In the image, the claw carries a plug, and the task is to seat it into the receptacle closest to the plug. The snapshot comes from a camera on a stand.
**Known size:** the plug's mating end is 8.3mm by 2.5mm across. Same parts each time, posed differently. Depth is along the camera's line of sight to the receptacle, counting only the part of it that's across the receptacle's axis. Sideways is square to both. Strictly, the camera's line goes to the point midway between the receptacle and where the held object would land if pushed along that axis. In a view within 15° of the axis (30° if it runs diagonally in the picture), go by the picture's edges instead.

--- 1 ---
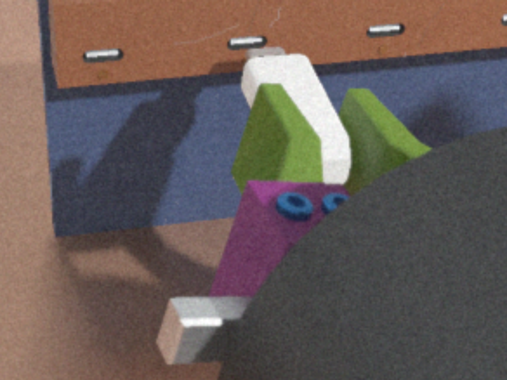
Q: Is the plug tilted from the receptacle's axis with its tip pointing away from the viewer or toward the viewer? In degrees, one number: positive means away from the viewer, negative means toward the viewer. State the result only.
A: -4.3
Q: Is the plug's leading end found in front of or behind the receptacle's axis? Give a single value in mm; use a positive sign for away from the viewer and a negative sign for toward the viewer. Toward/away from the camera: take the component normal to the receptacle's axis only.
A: -1
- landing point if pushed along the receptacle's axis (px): (256, 35)
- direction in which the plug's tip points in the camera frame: [-0.24, -0.76, 0.61]

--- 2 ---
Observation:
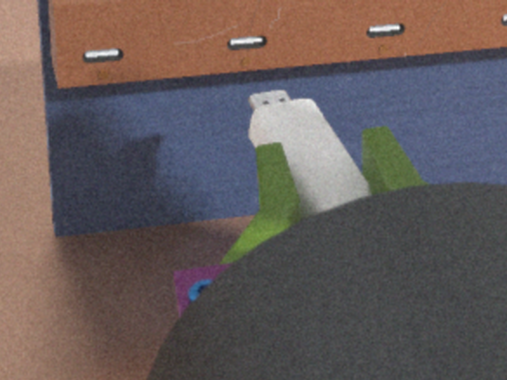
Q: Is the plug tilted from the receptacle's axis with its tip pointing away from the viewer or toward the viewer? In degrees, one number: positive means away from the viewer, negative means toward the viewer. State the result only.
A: -9.0
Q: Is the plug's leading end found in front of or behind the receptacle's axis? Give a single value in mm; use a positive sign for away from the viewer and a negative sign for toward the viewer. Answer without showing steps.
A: 2
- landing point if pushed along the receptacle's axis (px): (246, 51)
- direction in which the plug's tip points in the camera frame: [-0.36, -0.75, 0.55]

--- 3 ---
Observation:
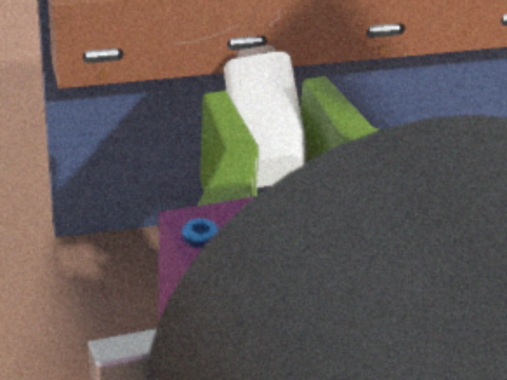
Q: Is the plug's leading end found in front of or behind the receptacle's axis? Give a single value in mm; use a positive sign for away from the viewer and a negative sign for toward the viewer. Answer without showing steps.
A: 1
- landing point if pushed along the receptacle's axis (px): (252, 45)
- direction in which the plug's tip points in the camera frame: [-0.06, -0.76, 0.64]

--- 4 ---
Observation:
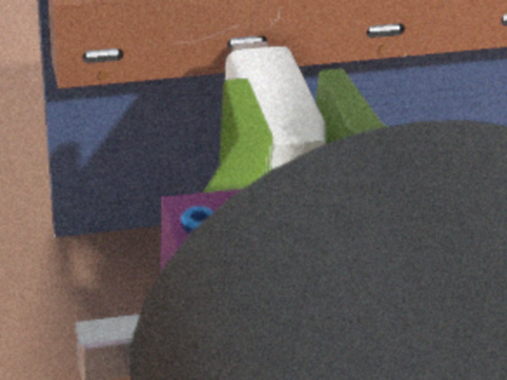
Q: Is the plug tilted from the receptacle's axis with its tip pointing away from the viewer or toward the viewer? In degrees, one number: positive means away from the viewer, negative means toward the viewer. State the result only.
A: 0.0
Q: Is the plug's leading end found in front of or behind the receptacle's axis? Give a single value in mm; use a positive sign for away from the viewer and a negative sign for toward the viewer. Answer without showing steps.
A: 0
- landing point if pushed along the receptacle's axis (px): (247, 43)
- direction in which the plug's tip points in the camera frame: [-0.21, -0.72, 0.66]

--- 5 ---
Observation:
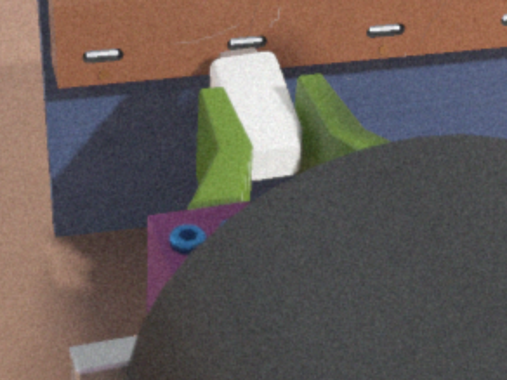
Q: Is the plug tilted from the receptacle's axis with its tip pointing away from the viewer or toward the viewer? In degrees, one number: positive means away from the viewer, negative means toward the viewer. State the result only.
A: 2.5
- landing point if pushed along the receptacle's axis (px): (233, 45)
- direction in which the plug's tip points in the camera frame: [-0.14, -0.72, 0.68]

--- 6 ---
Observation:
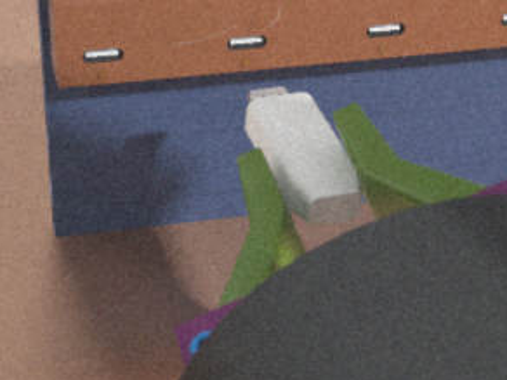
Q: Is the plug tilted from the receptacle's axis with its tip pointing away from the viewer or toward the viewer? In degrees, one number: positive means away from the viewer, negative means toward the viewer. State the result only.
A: -1.8
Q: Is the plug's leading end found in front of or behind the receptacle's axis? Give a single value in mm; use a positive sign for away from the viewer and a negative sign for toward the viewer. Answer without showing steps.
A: 2
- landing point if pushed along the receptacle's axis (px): (247, 51)
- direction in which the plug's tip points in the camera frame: [-0.28, -0.71, 0.65]

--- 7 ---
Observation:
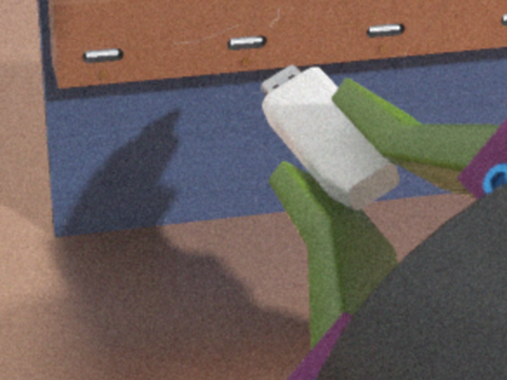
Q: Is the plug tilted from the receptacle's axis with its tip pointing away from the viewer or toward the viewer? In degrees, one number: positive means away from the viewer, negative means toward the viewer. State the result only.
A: -4.8
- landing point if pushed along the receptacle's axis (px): (259, 37)
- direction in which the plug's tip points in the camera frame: [-0.40, -0.68, 0.62]

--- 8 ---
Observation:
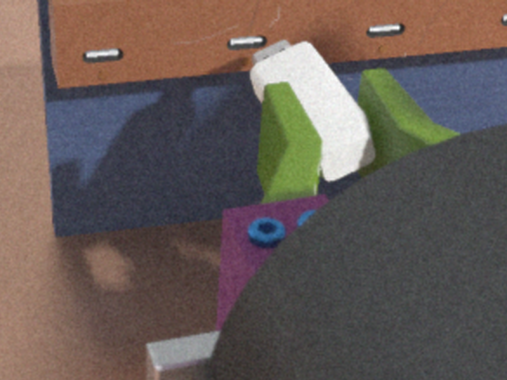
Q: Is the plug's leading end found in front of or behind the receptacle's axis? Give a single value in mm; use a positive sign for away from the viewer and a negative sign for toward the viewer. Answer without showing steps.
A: -2
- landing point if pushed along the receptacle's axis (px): (258, 28)
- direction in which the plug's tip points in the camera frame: [-0.33, -0.70, 0.64]
